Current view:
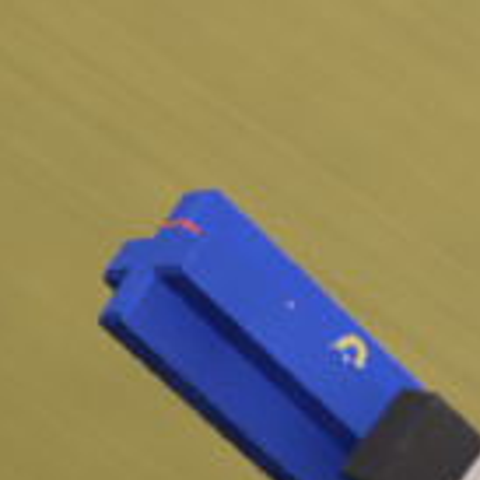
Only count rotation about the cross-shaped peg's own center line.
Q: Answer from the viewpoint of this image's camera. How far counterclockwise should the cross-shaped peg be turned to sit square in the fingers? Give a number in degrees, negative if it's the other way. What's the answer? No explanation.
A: -8

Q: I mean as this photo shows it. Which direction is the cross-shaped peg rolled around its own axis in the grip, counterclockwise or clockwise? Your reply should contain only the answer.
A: Counterclockwise
